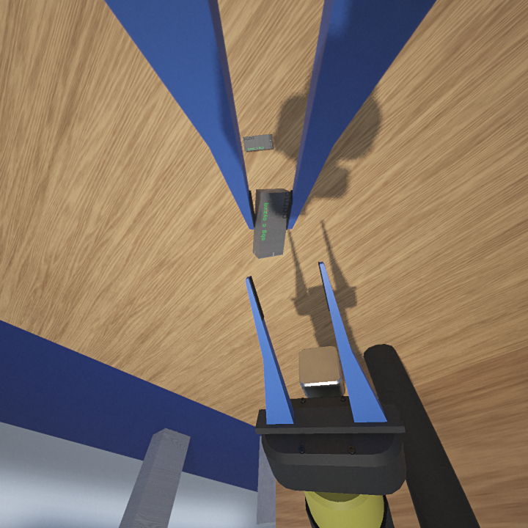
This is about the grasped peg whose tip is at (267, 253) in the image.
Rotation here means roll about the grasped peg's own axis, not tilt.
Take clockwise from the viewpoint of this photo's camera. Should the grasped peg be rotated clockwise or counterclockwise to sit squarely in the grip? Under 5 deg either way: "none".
Clockwise
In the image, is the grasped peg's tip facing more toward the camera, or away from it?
Away
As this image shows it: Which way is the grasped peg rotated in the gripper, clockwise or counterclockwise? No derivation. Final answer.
Counterclockwise
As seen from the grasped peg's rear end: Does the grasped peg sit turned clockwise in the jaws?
No
